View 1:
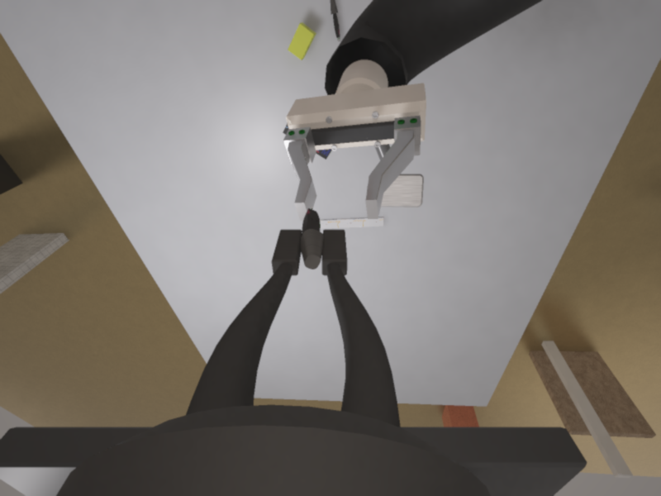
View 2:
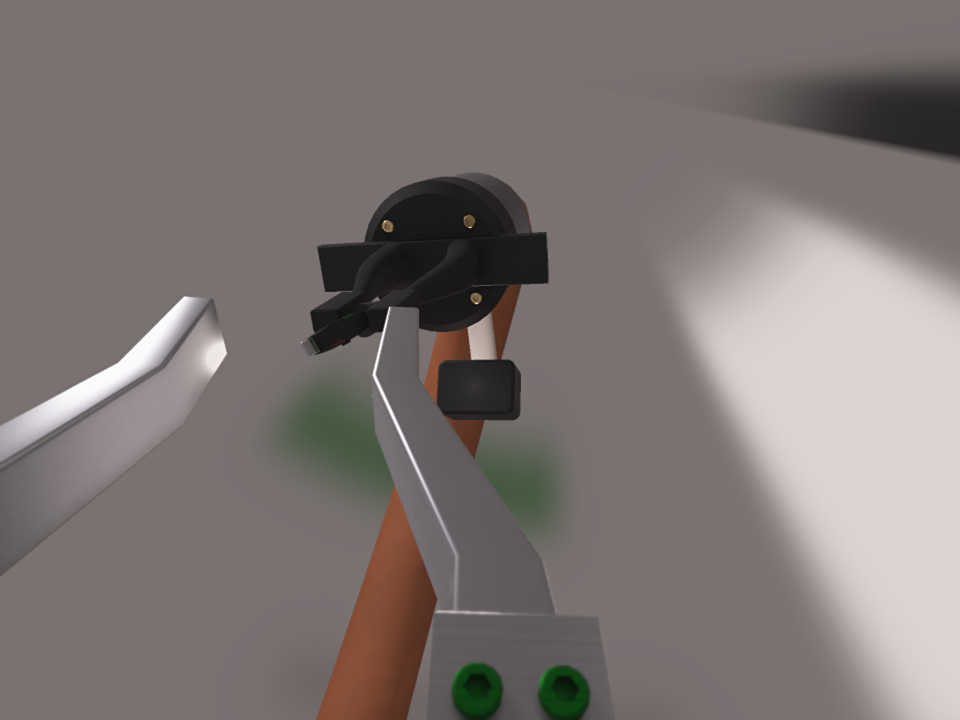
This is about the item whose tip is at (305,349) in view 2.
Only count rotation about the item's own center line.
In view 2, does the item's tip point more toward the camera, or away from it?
toward

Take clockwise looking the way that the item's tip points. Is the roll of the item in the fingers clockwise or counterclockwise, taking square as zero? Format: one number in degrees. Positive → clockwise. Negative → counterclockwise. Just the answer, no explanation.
25

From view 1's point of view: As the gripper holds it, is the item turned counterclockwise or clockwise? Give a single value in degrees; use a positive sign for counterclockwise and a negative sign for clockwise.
-25

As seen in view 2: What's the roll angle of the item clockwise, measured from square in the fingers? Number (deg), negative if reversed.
-25
